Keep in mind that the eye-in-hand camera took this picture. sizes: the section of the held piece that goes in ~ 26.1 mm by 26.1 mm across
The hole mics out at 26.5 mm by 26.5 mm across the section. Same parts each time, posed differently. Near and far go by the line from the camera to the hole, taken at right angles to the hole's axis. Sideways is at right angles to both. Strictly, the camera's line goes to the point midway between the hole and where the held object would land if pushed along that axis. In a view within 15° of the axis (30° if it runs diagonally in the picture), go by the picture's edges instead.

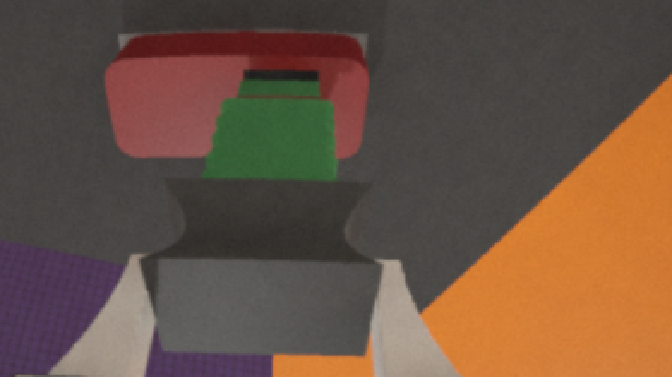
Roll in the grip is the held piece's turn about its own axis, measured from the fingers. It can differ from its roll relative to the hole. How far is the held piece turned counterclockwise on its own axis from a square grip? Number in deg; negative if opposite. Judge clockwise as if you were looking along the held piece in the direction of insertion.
0
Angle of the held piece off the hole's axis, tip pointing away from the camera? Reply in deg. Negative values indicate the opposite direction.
0
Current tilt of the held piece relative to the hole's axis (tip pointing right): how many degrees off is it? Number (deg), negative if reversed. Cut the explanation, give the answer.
0
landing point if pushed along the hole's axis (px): (280, 101)

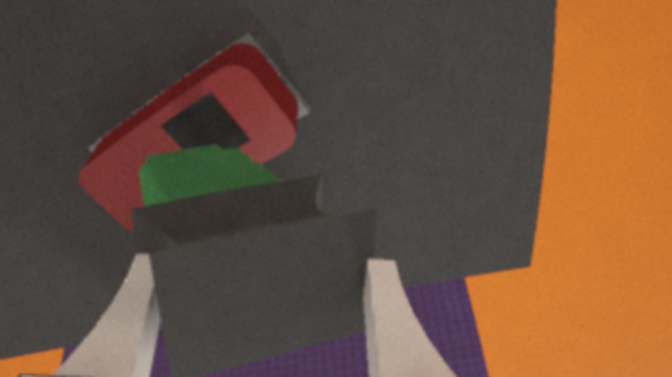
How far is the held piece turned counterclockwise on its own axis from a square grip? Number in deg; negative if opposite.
3
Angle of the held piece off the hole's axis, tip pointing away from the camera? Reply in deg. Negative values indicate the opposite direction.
26
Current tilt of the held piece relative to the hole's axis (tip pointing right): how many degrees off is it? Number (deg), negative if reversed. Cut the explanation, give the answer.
-17
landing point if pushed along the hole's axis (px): (198, 145)
